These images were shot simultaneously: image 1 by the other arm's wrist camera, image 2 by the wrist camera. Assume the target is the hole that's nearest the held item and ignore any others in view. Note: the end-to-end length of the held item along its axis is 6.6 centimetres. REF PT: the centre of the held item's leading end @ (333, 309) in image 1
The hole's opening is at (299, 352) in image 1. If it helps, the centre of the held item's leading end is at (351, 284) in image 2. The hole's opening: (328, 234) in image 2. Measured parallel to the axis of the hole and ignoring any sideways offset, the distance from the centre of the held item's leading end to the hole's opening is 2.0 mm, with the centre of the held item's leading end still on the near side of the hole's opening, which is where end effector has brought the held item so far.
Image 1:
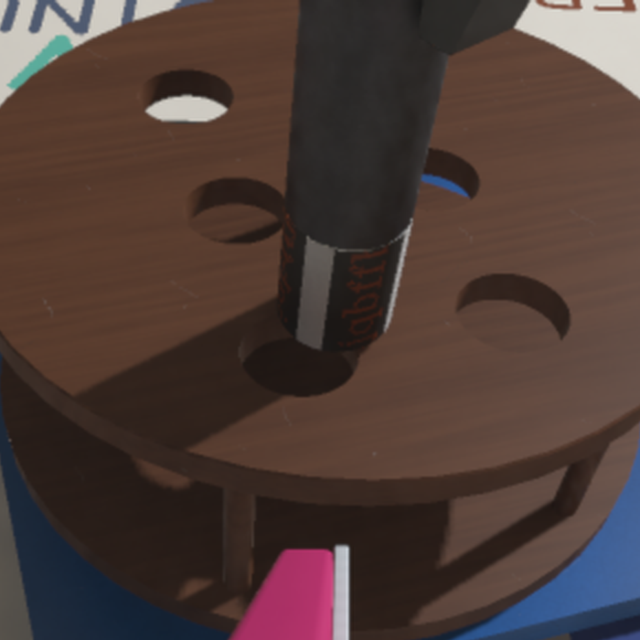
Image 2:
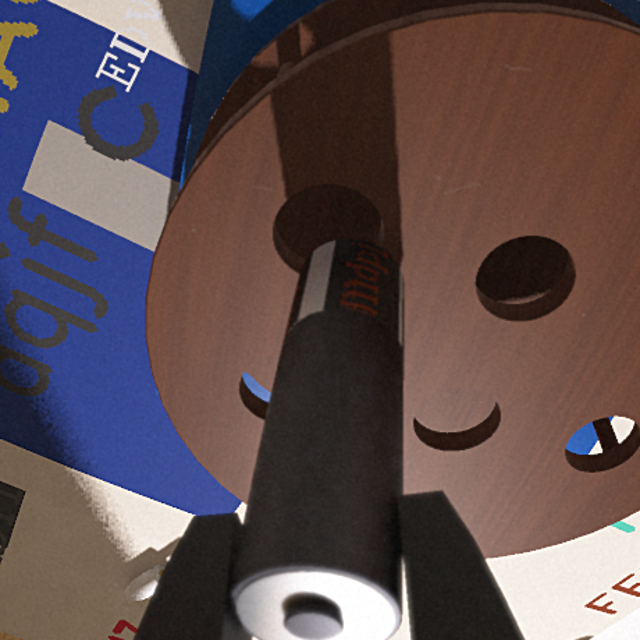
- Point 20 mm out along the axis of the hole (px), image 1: (308, 249)
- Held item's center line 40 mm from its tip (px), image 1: (366, 85)
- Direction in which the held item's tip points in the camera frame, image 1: [-0.03, 0.49, 0.87]
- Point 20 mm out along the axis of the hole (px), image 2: (326, 302)
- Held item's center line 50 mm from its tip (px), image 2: (325, 508)
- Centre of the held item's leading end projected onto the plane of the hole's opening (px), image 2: (351, 278)
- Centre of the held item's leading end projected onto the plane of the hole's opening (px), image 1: (332, 318)
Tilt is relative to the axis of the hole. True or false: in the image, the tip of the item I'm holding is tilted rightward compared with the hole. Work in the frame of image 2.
True
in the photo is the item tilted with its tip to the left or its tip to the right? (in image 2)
right
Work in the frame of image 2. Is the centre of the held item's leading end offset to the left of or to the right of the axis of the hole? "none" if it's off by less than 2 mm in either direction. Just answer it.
Right
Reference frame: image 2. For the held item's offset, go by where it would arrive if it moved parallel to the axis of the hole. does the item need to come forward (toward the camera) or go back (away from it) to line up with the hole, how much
forward, 8.8 mm
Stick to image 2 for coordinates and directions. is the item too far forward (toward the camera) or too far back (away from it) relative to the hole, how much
too far back, 8.8 mm
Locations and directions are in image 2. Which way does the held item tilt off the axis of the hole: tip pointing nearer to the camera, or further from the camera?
Further
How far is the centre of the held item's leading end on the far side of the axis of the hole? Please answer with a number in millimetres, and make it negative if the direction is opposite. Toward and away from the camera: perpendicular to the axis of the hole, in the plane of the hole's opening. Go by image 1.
8.4
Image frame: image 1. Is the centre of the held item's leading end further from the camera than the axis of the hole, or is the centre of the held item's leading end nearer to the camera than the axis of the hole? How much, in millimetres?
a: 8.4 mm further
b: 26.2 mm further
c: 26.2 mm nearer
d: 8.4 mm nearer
a
